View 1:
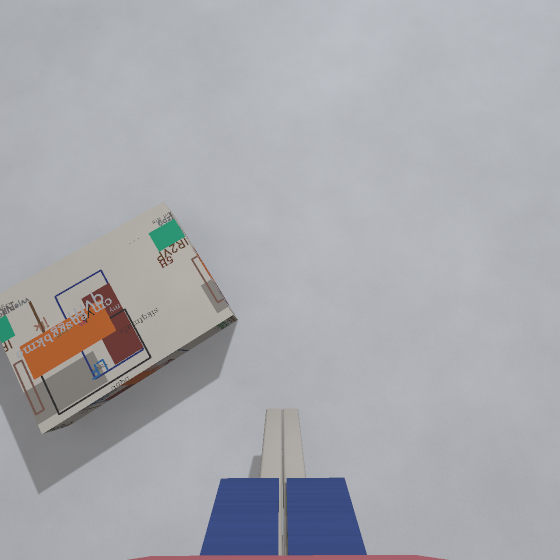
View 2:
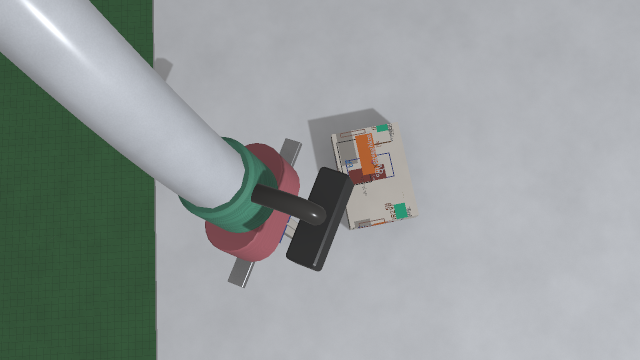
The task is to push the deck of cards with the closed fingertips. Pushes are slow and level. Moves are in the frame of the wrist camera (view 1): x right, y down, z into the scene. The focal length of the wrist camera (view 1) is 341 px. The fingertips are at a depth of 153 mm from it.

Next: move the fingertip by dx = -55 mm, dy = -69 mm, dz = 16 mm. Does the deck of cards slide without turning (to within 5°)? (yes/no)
no

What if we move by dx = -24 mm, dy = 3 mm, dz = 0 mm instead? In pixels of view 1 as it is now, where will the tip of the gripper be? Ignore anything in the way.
(228, 426)

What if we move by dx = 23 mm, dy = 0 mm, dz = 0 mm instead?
(332, 420)
